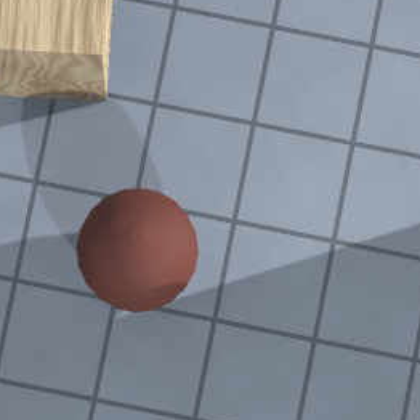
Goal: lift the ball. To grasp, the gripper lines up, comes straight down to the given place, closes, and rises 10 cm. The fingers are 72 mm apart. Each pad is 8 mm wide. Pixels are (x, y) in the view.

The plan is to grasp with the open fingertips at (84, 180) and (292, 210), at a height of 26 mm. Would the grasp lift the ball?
No
